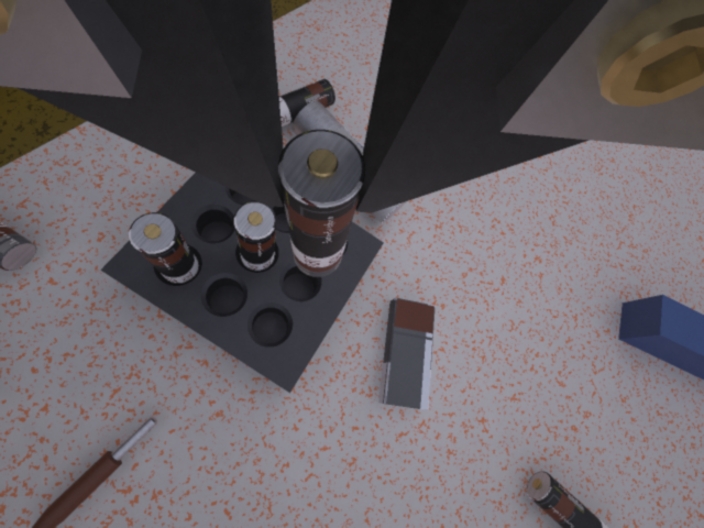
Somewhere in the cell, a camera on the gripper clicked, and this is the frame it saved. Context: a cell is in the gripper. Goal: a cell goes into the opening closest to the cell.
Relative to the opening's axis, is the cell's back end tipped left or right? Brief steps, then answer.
Lower end at (317, 253)
50 mm back along its center line: (322, 165)
If it were straight, that would be at (358, 158)
The difference has a component of 35.3 px left
At about 6.0 px/mm, that's 35.3 / 6.0 = 5.9 mm
Its back end leans asin(5.9 / 50) = 7° that way, so its lower end points right
Final answer: left

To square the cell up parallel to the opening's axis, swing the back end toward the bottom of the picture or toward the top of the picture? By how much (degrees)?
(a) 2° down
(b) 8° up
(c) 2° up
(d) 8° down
c

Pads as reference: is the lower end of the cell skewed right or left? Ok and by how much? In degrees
0°

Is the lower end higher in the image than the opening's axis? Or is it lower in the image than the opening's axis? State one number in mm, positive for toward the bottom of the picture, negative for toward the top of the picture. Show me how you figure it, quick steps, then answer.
Lower end at (317, 253), opening at (300, 280)
Gap along the axis ≈ 52.9 mm
Pushed straight in, it lands at (301, 292)
Its miss has a component of 11.6 px toward the bottom of the picture
Scale that way ≈ 2.23 px/mm
Offset = 11.6 / 2.23 = 5.2 mm
Final answer: +5.2
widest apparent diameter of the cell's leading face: 48 px
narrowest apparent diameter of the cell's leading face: 46 px
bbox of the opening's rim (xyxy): [283, 264, 318, 297]
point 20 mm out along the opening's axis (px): (305, 268)
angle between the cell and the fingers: 0°
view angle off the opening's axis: 15°
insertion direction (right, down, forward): [-0.22, 0.29, 0.93]
